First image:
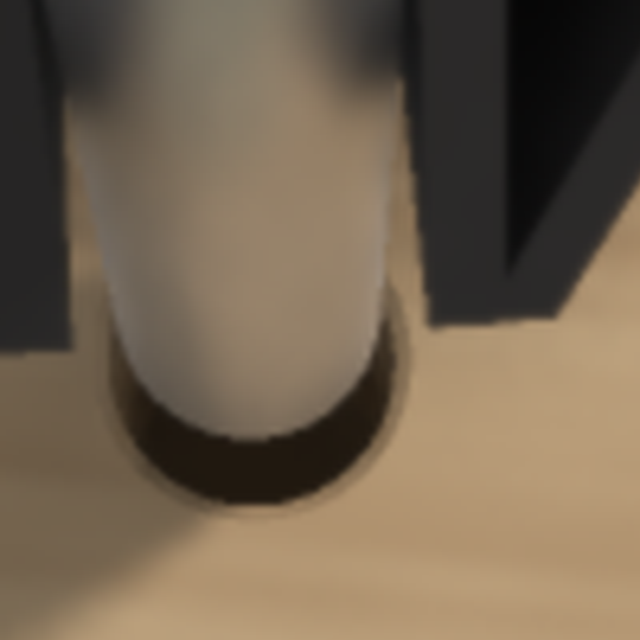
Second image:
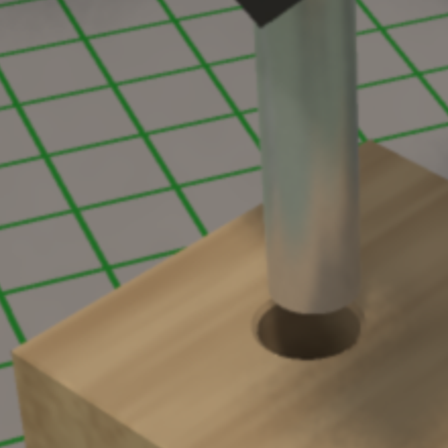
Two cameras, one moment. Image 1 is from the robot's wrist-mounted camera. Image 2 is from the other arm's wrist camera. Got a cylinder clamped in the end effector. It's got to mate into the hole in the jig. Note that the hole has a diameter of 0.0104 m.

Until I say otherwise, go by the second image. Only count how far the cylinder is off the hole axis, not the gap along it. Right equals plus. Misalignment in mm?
1 mm
